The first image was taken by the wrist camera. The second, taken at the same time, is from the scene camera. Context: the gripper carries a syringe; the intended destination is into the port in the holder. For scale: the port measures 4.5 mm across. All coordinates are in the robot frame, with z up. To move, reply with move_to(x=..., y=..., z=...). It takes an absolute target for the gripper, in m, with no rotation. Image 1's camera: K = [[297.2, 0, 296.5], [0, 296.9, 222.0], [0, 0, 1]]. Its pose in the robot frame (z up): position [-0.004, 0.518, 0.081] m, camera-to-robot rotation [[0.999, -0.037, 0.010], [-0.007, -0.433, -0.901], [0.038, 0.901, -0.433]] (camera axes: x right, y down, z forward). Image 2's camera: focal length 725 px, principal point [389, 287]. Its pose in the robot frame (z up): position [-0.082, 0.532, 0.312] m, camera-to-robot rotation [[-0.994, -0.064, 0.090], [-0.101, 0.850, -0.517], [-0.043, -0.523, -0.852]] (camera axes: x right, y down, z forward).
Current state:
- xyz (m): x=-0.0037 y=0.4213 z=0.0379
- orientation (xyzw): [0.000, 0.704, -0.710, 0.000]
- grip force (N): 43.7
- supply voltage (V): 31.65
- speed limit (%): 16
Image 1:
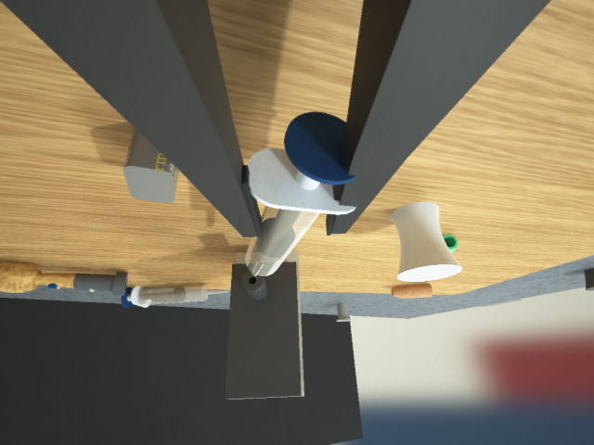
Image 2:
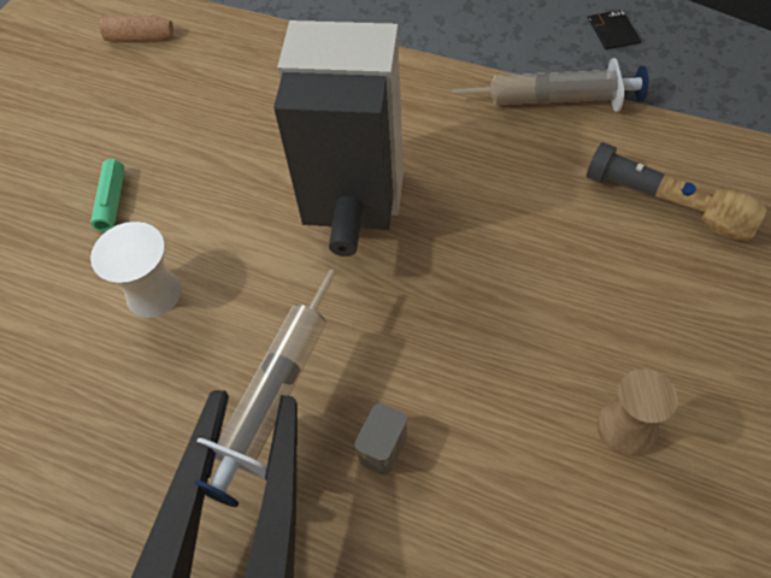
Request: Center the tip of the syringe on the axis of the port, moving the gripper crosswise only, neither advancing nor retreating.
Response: move_to(x=-0.0067, y=0.4213, z=0.0386)
